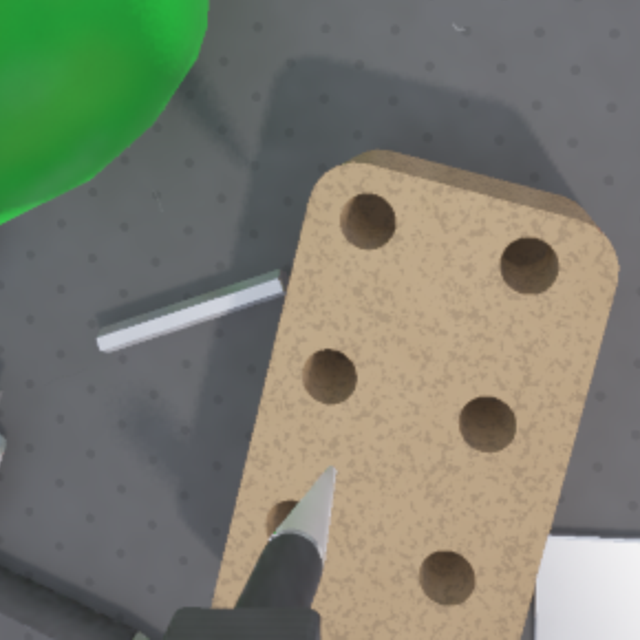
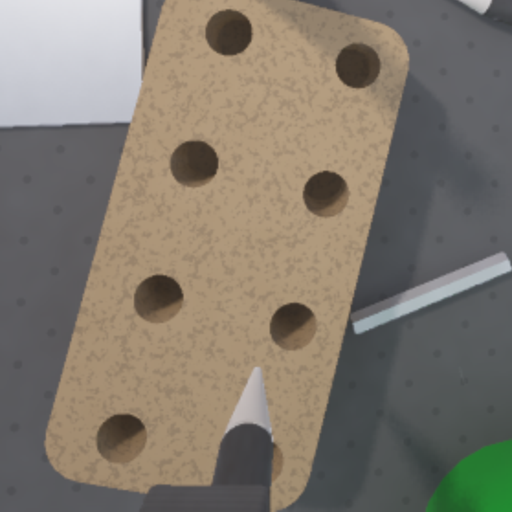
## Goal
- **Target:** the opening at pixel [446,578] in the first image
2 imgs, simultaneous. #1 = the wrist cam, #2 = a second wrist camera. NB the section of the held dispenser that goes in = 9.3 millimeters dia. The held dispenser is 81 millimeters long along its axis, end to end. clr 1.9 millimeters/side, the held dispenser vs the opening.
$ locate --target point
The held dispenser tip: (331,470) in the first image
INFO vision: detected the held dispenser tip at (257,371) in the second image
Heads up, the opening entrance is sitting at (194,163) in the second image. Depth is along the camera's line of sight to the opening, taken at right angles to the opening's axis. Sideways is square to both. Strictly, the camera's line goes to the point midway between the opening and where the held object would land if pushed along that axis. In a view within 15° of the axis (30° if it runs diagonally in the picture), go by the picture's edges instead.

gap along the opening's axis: 29.0 mm

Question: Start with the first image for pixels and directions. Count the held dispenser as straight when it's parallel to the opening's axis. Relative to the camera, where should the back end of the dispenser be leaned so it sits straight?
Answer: Away from the camera

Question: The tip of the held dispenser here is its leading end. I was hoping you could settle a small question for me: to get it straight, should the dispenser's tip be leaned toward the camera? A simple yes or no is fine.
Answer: Yes

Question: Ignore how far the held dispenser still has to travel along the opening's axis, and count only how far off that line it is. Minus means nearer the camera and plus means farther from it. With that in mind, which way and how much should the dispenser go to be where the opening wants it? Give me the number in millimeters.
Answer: +37.0 mm

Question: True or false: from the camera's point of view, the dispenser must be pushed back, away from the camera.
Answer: True
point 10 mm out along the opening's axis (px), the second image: (186,169)
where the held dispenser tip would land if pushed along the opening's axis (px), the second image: (265,314)
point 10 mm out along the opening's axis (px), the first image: (444,614)
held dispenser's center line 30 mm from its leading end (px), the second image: (242,476)
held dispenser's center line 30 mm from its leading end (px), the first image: (277,597)
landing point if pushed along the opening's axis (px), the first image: (362,394)

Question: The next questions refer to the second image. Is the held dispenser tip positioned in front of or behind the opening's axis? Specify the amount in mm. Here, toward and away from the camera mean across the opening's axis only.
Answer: behind, 30.4 mm

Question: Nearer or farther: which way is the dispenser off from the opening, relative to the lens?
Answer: Farther
